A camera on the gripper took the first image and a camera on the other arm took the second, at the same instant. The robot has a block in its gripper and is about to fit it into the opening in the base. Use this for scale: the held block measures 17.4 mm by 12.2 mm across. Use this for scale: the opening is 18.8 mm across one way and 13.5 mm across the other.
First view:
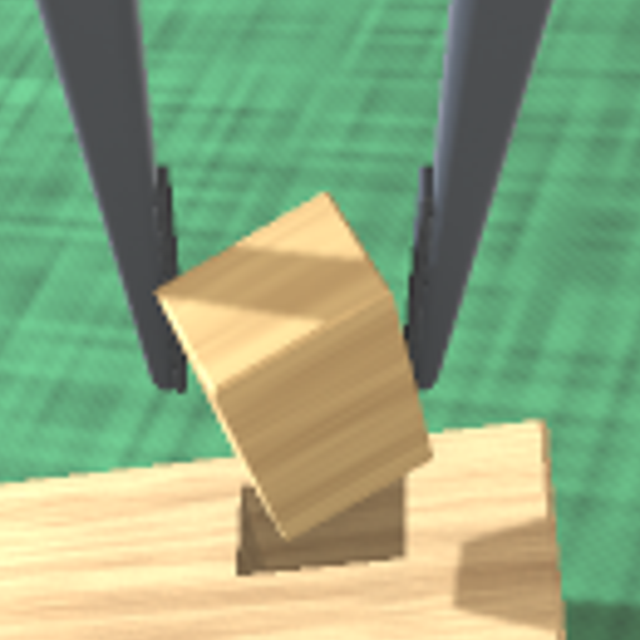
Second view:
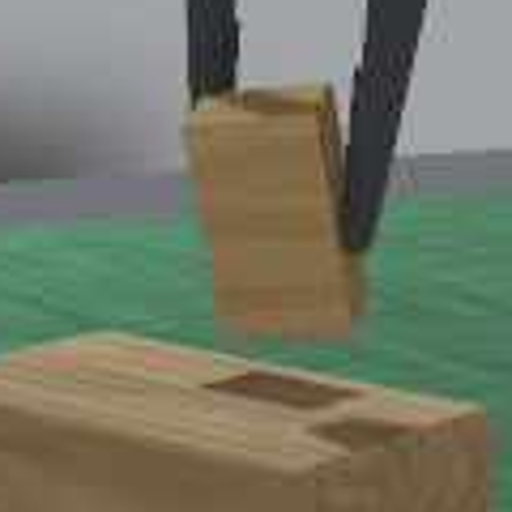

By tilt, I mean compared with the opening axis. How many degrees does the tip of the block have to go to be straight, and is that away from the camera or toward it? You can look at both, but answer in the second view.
13°, toward the camera

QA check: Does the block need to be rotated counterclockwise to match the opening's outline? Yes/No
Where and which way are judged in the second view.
No

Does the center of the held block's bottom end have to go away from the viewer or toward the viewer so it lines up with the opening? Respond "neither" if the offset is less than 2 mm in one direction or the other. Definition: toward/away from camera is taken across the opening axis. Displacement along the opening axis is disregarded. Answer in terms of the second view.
away

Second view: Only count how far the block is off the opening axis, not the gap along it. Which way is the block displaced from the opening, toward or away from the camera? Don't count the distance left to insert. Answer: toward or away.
toward

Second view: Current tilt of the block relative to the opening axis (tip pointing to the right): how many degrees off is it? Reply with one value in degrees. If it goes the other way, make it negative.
+11

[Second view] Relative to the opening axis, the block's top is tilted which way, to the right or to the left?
left

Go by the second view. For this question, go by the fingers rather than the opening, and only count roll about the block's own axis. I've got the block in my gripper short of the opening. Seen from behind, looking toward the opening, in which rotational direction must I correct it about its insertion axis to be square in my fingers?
Clockwise

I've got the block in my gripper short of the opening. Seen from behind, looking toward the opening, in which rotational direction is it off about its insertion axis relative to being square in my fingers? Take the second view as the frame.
Counter-clockwise

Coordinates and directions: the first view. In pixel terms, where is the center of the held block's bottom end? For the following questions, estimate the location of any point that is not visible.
(333, 457)

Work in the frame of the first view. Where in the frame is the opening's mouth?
(321, 520)

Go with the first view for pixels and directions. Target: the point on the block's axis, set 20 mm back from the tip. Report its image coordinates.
(294, 354)

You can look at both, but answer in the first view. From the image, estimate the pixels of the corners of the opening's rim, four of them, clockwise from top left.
(240, 485), (405, 466), (407, 558), (236, 576)

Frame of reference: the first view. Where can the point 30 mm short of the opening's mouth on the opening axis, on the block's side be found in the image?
(269, 302)

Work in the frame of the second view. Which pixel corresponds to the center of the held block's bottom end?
(297, 319)

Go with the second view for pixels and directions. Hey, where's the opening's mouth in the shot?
(281, 390)

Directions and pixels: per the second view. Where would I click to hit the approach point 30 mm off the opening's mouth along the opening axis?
(287, 168)

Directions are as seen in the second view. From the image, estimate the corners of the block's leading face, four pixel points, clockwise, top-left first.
(245, 304), (365, 296), (351, 334), (227, 342)

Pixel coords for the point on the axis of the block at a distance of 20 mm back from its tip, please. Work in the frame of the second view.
(271, 179)

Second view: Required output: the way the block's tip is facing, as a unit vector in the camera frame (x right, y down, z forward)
[0.18, 0.92, 0.34]

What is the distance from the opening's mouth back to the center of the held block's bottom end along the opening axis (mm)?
10

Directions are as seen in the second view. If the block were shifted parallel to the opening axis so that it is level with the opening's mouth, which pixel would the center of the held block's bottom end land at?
(295, 395)

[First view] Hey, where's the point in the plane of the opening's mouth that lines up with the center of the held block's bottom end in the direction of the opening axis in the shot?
(348, 525)
